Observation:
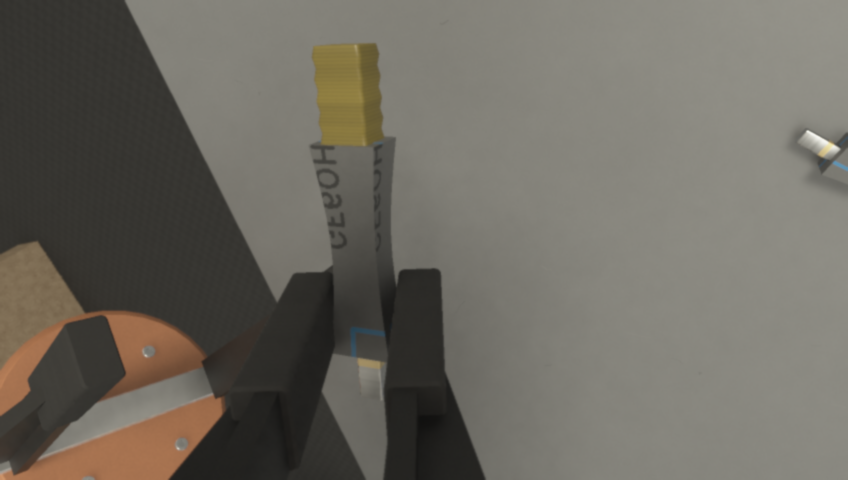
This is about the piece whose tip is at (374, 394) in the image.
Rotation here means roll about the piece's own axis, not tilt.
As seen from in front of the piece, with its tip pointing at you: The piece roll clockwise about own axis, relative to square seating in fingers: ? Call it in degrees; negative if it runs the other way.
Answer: -20
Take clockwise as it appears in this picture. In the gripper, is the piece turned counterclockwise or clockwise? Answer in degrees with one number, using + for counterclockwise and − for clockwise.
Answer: -20
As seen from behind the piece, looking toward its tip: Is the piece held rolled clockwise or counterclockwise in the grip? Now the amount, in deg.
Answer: Clockwise, 20°
